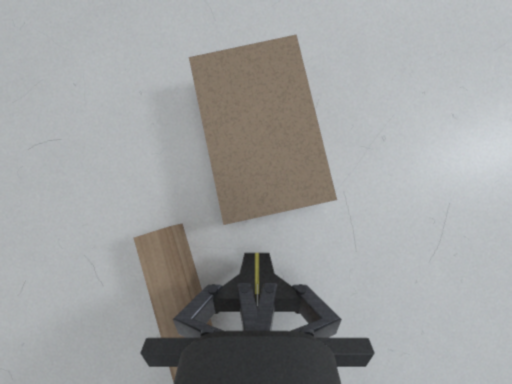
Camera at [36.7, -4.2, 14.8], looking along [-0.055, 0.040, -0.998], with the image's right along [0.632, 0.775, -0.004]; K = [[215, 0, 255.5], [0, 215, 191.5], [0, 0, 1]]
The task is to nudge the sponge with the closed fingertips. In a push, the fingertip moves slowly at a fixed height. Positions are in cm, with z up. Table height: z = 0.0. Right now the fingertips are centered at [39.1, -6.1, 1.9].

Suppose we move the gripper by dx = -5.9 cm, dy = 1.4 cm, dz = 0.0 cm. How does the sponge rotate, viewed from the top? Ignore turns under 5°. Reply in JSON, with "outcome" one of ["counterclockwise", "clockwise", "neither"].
{"outcome": "clockwise"}

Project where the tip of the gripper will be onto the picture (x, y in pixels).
[213, 167]
